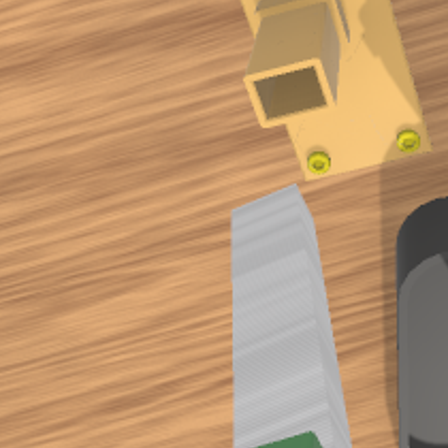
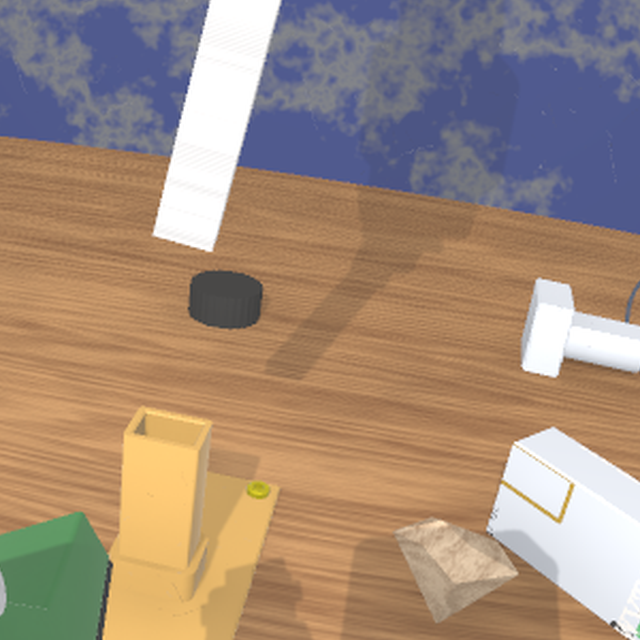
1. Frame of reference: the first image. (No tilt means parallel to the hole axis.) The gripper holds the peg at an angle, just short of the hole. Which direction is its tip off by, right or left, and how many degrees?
Left, 7.8 degrees
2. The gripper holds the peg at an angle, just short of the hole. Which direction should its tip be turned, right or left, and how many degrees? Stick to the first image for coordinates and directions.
Right, 7.8 degrees
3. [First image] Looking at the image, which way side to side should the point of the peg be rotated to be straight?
Right
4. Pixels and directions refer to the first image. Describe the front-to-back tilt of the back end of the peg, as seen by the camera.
Leaning toward the camera
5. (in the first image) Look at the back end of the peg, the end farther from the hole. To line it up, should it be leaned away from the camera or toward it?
Away
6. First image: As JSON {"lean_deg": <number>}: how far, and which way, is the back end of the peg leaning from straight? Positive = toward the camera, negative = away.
{"lean_deg": 4.3}
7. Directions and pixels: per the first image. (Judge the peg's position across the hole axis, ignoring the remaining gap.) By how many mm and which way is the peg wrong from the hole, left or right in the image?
0.8 mm right
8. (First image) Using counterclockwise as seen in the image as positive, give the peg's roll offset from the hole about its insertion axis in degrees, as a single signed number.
5.4
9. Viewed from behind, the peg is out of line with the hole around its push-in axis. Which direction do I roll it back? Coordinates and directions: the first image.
Clockwise
